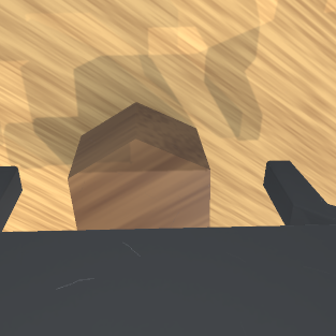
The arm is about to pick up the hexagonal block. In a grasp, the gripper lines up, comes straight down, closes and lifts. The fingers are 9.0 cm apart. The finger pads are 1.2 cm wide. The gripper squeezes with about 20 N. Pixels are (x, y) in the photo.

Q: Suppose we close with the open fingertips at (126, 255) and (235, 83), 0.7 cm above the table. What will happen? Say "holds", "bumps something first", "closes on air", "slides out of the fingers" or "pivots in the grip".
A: holds
